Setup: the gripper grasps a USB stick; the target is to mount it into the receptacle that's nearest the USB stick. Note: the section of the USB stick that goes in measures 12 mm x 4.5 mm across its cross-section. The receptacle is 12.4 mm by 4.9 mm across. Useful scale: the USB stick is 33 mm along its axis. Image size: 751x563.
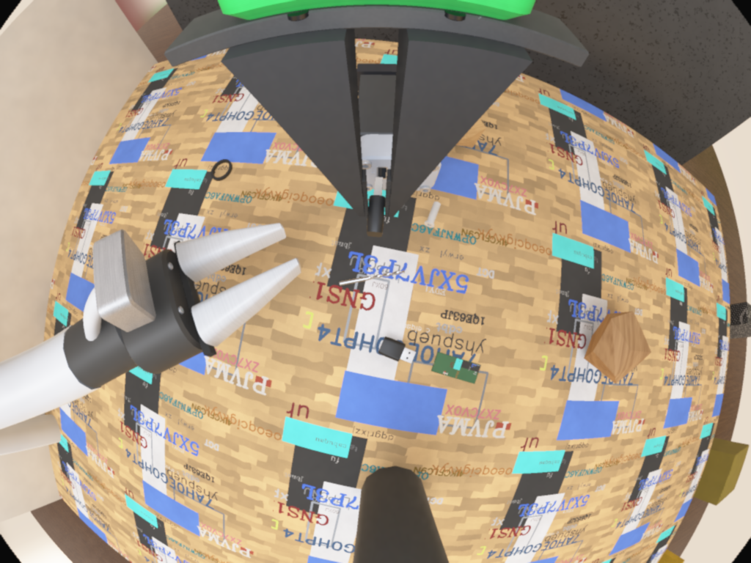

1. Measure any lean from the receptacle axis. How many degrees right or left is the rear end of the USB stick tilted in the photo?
4° left.
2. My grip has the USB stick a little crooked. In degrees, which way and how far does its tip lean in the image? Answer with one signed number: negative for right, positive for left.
-4°
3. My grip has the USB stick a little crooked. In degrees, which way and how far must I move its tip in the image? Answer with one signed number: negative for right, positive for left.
4°
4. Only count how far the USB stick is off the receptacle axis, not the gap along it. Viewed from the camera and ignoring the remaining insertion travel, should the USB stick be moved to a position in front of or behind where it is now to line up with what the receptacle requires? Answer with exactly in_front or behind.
in_front
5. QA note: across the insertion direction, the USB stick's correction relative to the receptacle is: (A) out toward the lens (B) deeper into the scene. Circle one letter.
A
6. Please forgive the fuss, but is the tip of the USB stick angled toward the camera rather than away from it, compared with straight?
Yes
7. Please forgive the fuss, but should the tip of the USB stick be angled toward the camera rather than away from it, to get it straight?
No
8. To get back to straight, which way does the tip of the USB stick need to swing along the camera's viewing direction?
Away from the camera
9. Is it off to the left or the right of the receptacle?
left
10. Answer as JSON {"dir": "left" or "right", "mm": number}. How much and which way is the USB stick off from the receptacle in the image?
{"dir": "left", "mm": 1.7}
